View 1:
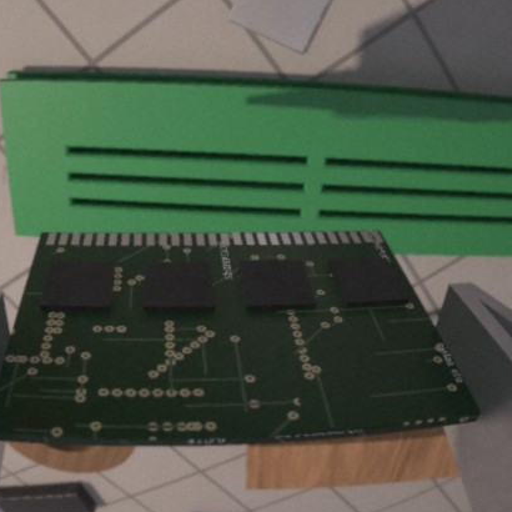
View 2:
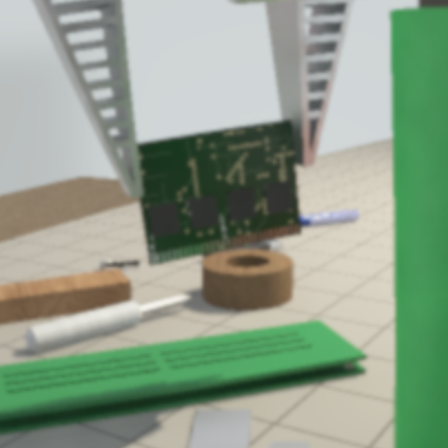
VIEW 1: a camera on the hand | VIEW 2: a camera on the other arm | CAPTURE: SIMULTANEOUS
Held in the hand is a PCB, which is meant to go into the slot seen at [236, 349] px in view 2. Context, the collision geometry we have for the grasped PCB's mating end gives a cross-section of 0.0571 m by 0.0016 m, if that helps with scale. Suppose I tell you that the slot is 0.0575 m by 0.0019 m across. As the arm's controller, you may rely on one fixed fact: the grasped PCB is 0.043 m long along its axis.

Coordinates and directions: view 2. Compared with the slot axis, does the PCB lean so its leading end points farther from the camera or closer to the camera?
farther
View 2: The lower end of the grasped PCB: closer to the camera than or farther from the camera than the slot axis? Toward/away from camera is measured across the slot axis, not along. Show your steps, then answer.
View 2: leading end at [227, 249], slot at [236, 349]
View 1: leading end at [214, 236], slot at [186, 182]
Let g be the gap along the axis, d the offset away from view 2's camera, and s the offset to the right in view 2
s ≈ -2.5 mm
In view 2 it looks 35.7 mm out along the axis: 0.92 g + 0.39 d = 35.7
In view 1 it looks 8.2 mm out along the axis: 0.45 g + 0.87 d - 0.21 s = 8.2
Solving: g = 44.9 mm, d = -14.4 mm
Answer: closer
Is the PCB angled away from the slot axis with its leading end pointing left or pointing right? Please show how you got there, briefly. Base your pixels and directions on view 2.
Leading end at [227, 249]
30 mm back along its center line: [217, 166]
If it were straight, that would be at [226, 165]
The difference has a component of 8.7 px left
At about 2.92 px/mm, that's 8.7 / 2.92 = 3.0 mm
Its rear end leans asin(3.0 / 30) = 6° that way, so its leading end points right
Answer: right
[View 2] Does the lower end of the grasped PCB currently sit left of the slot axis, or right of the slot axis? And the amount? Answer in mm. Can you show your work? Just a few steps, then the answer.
Leading end at [227, 249], slot at [236, 349]
Gap along the axis ≈ 44.8 mm
Pushed straight in, it lands at [230, 364]
Its miss has a component of 6.5 px left
Scale that way ≈ 2.61 px/mm
Offset = 6.5 / 2.61 = 2.5 mm
Answer: 2.5 mm left
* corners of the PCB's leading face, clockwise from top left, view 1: [46, 231], [374, 229], [373, 237], [47, 239]
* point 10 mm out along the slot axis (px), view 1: [183, 202]
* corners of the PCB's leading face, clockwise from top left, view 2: [151, 264], [298, 233], [300, 234], [152, 265]
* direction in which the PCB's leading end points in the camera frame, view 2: [0.09, 0.93, 0.36]
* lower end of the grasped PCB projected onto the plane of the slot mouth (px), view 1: [217, 133]
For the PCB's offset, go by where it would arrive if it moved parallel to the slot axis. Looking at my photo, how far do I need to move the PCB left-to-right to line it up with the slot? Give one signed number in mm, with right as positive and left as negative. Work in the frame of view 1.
-6.5 mm
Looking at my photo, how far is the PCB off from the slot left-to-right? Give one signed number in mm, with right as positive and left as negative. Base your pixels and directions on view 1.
+6.5 mm
